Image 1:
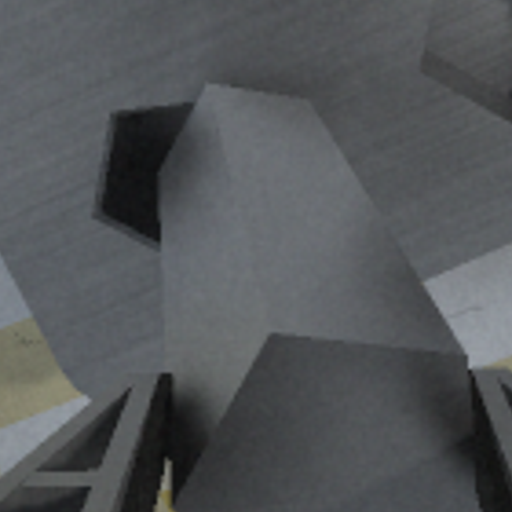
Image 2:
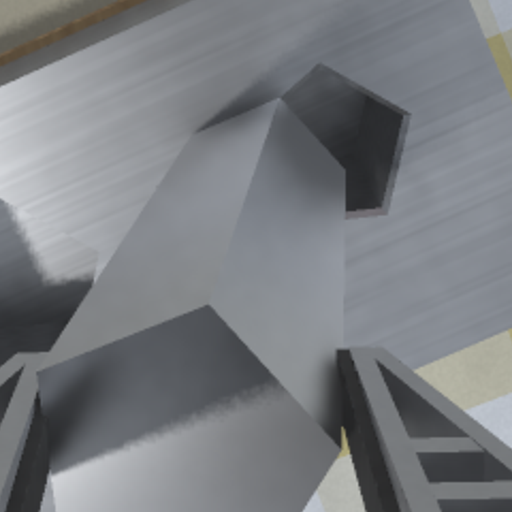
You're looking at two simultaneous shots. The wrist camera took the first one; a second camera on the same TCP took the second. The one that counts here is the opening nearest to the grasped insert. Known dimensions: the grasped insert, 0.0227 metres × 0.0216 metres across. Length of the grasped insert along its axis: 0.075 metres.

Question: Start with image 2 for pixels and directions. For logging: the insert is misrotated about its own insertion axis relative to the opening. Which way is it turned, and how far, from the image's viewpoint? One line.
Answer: clockwise 18 degrees

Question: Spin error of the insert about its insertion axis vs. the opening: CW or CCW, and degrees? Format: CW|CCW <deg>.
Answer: CW 18

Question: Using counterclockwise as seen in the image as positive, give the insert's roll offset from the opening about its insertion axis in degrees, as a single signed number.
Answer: -18

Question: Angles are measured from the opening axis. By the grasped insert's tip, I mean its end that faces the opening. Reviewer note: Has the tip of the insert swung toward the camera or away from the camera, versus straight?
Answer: The tip has swung 3° away from the camera.

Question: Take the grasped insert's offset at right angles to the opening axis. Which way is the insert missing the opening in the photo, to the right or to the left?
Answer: It's missing it to the left.

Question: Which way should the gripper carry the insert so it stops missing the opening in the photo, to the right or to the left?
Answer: It should carry it to the right.

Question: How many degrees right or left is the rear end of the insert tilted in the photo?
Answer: 7° left.

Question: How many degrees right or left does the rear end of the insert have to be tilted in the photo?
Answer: 7° right.
